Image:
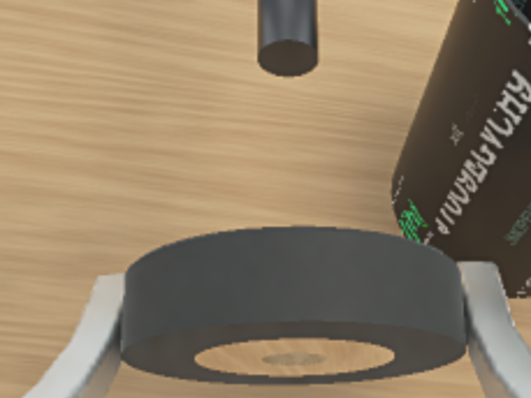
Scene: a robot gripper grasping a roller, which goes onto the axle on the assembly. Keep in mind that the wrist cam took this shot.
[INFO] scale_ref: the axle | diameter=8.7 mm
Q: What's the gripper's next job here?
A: Swing the roller's back end 4° to the near side, pivoting on its leading end. Move the roller 26.2 mm to the near side. Then slide it straight on.
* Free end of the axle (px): [288, 59]
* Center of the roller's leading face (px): [294, 280]
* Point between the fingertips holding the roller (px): [296, 278]
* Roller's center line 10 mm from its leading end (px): [294, 341]
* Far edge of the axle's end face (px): [288, 77]
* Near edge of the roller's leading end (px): [293, 224]
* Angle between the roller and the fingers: 39°
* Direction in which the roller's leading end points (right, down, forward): [-0.02, -0.96, 0.28]
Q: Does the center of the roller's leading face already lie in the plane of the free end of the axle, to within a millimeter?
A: No
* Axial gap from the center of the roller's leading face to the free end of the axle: 23.4 mm
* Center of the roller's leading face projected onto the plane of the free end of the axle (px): [292, 152]
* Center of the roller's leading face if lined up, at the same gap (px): [290, 209]
